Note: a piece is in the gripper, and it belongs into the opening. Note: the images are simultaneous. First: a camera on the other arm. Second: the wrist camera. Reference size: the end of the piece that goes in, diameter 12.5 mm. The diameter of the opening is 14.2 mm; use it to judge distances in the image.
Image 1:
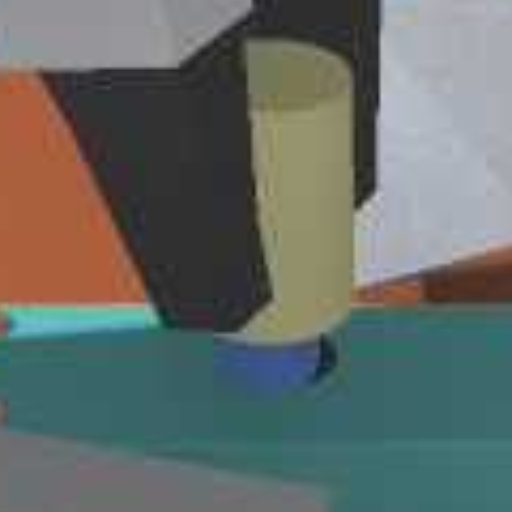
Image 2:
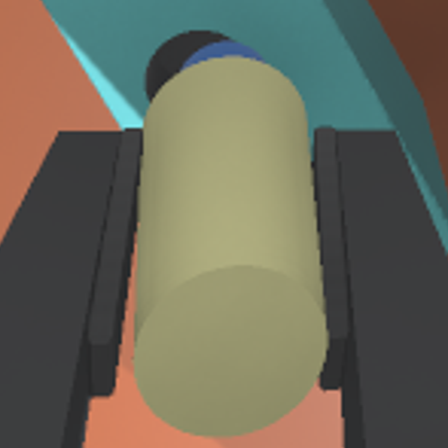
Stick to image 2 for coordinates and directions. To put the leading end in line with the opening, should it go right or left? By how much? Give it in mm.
3 mm left
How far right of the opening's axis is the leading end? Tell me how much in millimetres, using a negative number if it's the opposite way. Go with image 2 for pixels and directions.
3
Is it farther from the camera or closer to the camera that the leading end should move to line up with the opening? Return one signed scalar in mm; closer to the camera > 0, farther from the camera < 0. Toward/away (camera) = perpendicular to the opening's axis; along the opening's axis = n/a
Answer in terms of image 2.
0
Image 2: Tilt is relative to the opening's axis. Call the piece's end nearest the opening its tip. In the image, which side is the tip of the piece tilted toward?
Left
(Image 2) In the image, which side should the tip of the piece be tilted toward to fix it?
Right
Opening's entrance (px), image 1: (278, 354)
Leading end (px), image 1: (265, 362)
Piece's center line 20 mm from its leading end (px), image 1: (269, 217)
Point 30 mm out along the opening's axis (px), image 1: (291, 127)
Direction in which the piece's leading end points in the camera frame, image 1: [-0.01, 0.88, 0.48]
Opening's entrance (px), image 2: (199, 80)
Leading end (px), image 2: (223, 83)
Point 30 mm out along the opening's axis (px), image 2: (179, 272)
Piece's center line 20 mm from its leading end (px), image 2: (227, 199)
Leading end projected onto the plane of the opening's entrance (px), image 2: (223, 81)
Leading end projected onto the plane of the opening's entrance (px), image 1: (265, 366)
